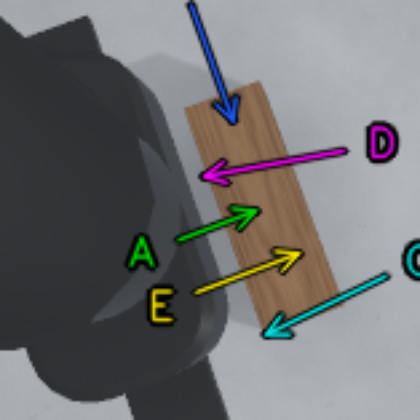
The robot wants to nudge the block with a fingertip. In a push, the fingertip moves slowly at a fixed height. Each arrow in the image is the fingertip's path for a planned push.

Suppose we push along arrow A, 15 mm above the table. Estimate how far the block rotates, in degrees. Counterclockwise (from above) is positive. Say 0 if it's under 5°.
0
